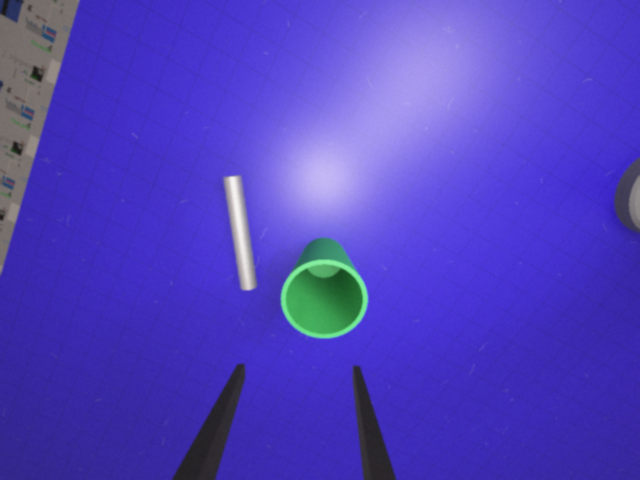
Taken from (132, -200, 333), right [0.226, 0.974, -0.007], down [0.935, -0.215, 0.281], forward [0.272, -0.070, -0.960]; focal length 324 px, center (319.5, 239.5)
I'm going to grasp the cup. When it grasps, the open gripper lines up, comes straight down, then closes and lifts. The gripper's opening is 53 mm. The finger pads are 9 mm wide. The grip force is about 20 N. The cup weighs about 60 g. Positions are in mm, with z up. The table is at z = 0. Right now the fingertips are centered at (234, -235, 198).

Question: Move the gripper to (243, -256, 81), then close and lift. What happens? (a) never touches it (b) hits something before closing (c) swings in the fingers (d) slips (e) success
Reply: e

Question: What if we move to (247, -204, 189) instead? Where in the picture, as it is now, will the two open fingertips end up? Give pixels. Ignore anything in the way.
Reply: (313, 367) and (414, 369)

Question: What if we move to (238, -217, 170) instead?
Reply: (289, 337) and (381, 339)

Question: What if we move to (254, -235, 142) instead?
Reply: (272, 339) and (351, 340)

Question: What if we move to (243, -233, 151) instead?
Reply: (270, 331) and (352, 332)
